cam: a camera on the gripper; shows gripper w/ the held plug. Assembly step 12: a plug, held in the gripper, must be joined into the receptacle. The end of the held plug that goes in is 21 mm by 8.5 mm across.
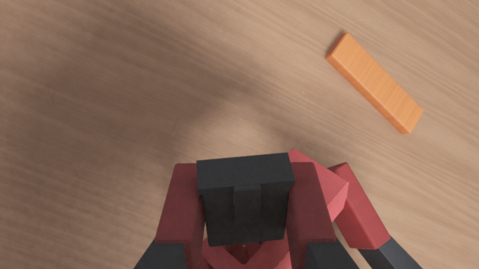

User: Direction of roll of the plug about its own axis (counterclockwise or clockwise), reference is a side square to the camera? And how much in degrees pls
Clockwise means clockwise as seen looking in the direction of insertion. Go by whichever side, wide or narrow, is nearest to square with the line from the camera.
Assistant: 6 deg counterclockwise

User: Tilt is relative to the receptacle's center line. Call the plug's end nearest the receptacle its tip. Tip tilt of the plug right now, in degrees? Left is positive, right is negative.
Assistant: +8°

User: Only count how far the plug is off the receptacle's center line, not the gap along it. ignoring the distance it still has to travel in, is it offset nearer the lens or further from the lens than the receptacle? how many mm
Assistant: nearer the lens, 2 mm

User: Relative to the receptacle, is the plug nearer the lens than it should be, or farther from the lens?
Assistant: Nearer

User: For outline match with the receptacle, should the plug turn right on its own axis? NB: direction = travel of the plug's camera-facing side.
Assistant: yes

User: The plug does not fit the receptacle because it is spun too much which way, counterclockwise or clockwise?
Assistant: clockwise
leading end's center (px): (245, 230)

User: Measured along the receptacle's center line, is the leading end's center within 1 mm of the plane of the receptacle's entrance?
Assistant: no
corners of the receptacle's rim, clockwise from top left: (269, 195), (292, 212), (243, 266), (221, 246)
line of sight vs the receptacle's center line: 25 deg

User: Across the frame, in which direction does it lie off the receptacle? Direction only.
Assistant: left

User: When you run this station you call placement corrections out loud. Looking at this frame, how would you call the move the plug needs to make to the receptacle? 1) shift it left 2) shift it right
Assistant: 2
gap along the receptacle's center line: 6 mm
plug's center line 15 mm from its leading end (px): (244, 197)

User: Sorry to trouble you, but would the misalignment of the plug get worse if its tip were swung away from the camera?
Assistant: No
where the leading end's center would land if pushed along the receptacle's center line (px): (247, 239)

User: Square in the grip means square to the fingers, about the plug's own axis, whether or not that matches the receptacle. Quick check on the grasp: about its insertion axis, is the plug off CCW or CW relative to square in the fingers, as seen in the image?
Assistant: CCW
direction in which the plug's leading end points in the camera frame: [0.02, 0.72, 0.70]
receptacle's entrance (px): (257, 228)
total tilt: 11 deg
